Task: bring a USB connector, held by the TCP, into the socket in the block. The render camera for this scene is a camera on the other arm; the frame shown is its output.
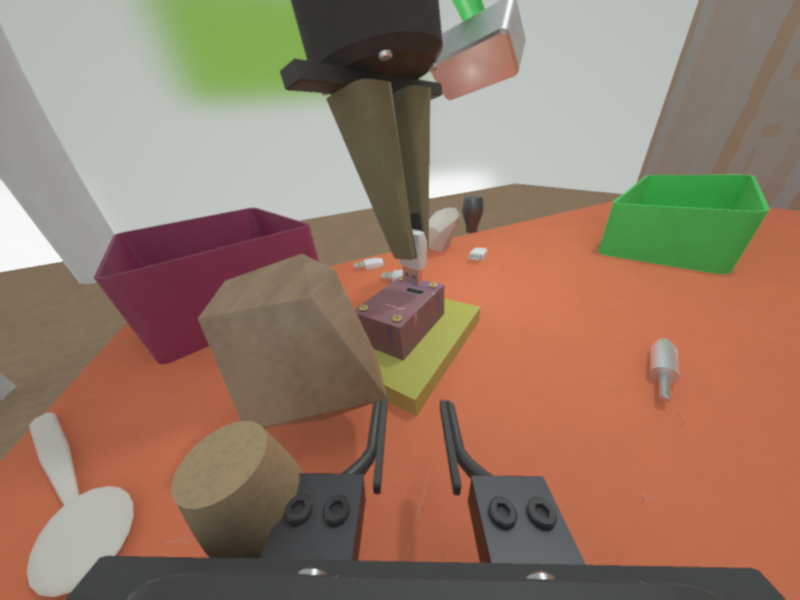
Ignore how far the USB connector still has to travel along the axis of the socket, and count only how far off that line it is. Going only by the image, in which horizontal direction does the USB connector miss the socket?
Leftward
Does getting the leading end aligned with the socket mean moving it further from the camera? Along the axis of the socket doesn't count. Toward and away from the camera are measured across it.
Yes
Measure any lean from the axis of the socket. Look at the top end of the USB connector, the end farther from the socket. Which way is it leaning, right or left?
Right
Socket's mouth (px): [414, 291]
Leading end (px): [412, 282]
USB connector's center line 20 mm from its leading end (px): [412, 252]
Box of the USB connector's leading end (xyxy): [402, 278, 421, 286]
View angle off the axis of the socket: 61°
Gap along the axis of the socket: 7.9 mm
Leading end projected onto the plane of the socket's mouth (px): [412, 293]
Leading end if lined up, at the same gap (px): [413, 280]
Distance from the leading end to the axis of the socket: 2.8 mm
